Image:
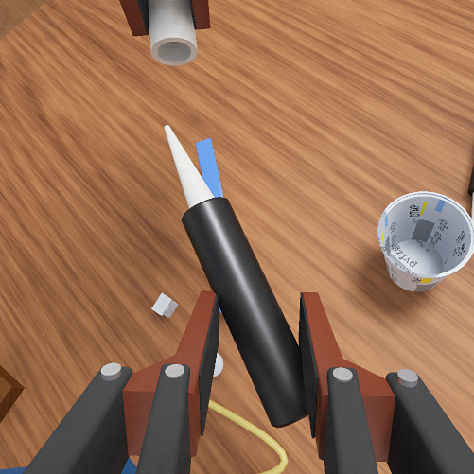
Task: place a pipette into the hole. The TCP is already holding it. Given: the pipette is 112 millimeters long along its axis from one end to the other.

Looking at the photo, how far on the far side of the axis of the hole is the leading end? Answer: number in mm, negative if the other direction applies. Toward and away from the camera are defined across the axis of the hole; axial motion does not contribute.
12
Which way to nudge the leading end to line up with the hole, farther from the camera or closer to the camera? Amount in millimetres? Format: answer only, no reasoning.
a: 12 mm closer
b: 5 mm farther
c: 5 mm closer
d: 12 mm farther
a
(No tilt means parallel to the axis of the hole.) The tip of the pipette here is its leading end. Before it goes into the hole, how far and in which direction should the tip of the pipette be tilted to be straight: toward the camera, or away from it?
4° toward the camera
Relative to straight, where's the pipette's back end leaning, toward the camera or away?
It's leaning toward the camera.
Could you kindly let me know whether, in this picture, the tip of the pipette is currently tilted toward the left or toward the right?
The tip is tilted toward the left.
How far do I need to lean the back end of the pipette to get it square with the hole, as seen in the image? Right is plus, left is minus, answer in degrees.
-18°
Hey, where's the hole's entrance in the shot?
[174, 52]
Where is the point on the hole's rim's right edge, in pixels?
[191, 52]
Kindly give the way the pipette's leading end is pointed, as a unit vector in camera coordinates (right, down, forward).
[-0.43, -0.86, 0.27]
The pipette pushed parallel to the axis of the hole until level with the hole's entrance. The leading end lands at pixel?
[162, 70]
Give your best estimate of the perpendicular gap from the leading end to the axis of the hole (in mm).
13 mm
